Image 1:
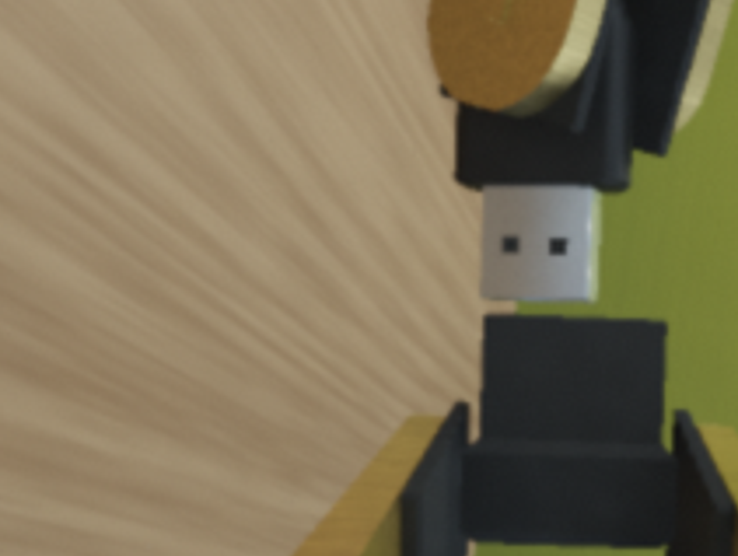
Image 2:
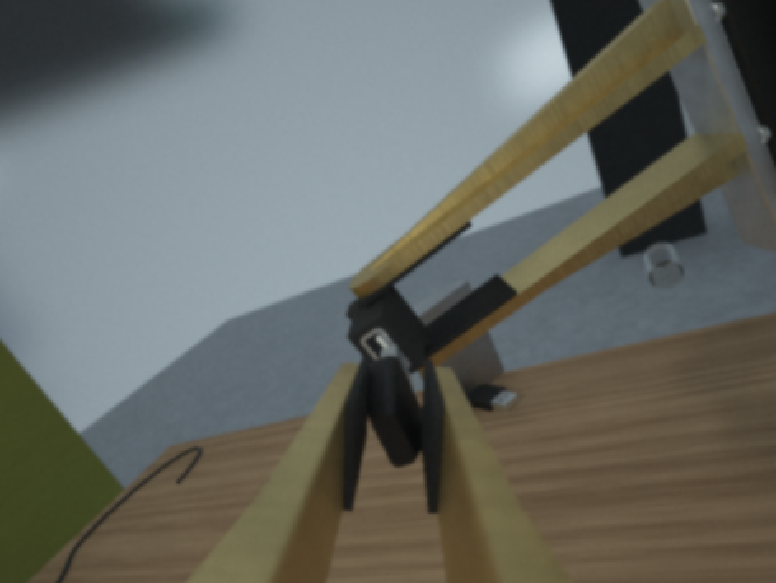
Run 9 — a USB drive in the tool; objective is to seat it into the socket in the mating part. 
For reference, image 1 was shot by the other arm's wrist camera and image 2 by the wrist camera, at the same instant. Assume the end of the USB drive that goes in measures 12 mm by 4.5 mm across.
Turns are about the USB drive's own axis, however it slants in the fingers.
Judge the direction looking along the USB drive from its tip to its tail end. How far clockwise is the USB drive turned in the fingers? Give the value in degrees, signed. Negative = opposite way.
+25

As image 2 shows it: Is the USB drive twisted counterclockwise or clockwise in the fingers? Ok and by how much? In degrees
Counterclockwise, 25°
